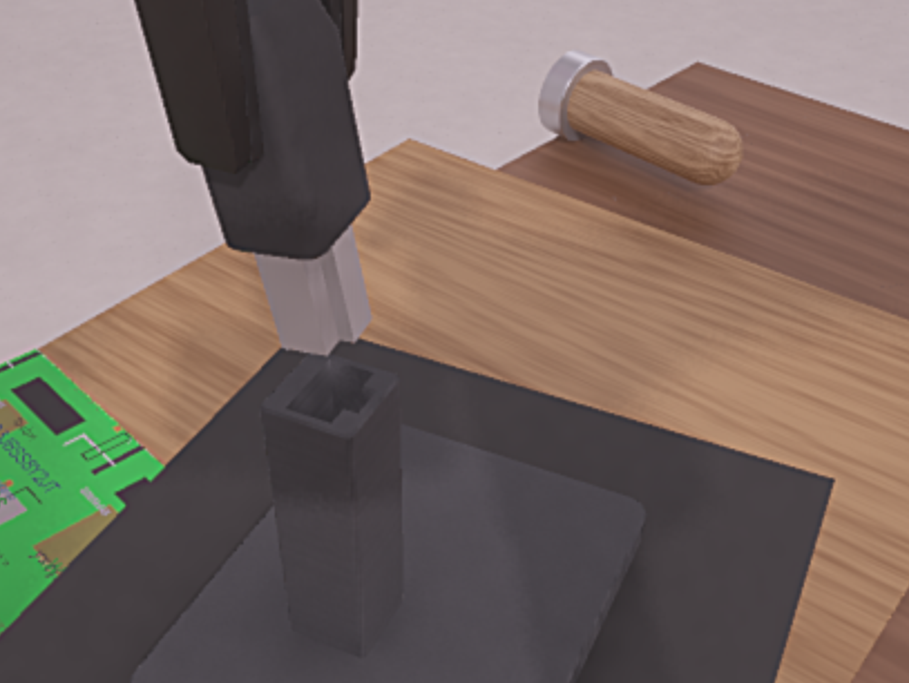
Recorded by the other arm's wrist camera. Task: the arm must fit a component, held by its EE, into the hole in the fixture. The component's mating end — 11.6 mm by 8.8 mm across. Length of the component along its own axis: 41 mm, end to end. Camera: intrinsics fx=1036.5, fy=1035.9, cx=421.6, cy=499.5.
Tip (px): [326, 326]
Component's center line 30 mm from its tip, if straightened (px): [308, 97]
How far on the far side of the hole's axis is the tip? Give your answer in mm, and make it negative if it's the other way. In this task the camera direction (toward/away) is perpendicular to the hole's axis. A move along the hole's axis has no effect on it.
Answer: -0.7
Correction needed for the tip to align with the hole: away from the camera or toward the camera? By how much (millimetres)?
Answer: Away, 0.7 mm
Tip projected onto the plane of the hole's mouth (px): [331, 393]
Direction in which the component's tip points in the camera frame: [0.14, 0.69, 0.71]
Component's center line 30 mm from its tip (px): [268, 101]
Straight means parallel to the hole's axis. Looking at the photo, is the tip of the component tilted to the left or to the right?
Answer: To the right.
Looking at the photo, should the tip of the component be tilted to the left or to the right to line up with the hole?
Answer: To the left.
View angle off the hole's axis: 51.5°
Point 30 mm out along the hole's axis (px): [314, 188]
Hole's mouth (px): [330, 390]
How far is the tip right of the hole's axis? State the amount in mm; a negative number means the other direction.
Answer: 0.1
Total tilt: 8.3°
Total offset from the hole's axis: 0.7 mm
